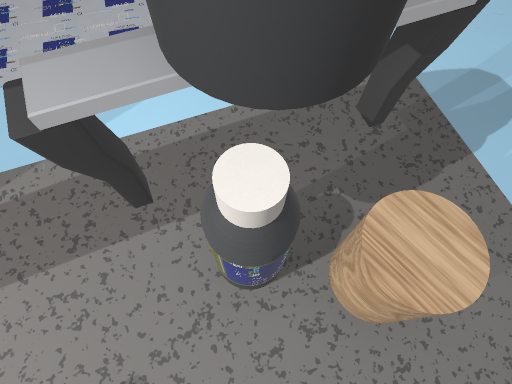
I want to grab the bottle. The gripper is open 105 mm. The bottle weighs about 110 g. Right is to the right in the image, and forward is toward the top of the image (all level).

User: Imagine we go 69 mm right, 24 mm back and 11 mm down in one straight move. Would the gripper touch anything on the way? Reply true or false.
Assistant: true
